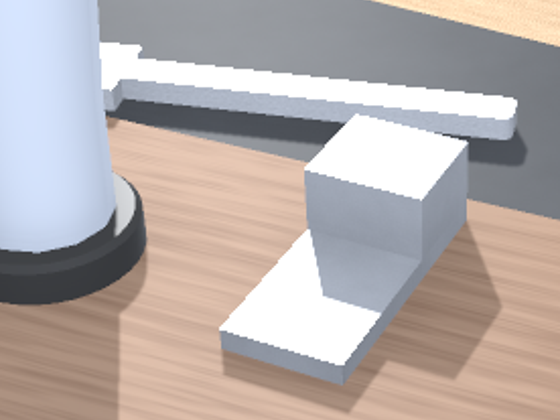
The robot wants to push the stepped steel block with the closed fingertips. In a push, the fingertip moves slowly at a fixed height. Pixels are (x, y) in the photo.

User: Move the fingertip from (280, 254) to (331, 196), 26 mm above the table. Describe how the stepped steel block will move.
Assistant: It slides, and turns clockwise by about 15° (seen from above).
